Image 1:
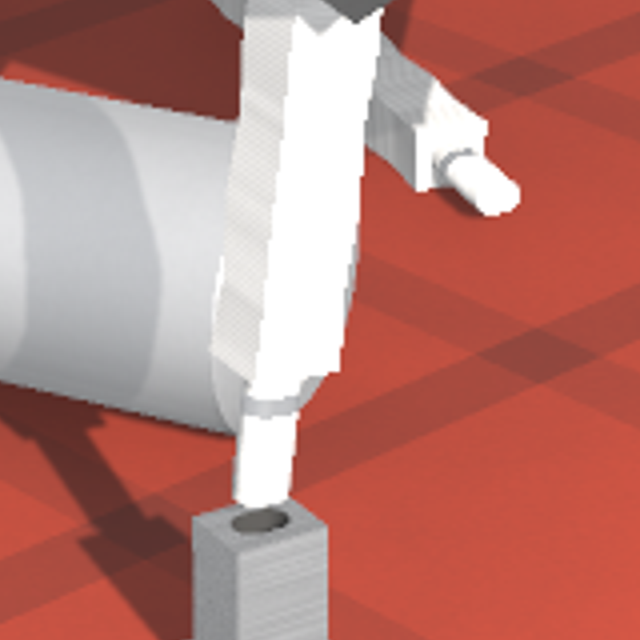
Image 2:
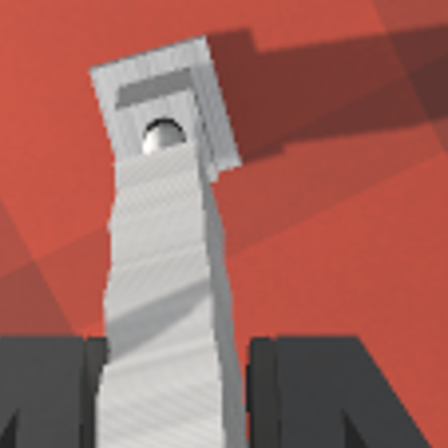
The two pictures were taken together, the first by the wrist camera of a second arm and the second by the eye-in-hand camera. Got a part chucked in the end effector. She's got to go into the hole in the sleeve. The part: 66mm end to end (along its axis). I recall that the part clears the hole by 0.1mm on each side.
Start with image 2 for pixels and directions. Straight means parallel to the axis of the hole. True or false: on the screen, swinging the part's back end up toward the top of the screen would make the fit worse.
False
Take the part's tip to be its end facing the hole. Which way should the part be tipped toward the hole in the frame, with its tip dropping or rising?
dropping
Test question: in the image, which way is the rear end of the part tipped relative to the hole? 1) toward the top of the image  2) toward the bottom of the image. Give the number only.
2
